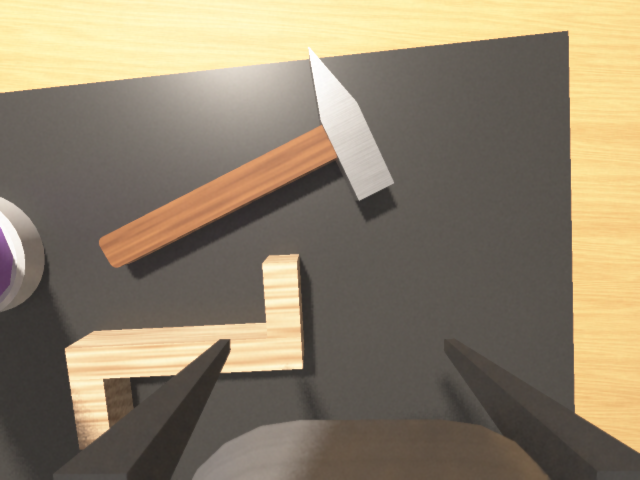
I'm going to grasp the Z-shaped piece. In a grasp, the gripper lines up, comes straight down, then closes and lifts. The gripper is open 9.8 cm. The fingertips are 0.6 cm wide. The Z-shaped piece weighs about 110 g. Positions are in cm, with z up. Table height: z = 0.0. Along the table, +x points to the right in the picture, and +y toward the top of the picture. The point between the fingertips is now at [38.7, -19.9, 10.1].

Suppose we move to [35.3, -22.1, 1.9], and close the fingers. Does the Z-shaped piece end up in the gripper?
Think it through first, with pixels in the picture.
Open fingertips: [213, 324] and [351, 324]
Their height above the table: 1.9 cm
Way in: clear.
The fingers overlap it by 1.1 cm from their tips.
Width at the pads: 2.2 cm
Once gripped, the pads press on it head-on.
Weight: about 110 g
Center of mass: [192, 348], 7.0 cm horizontally from the middle of where it's gripped
The pads can hold that.
Answer: Yes
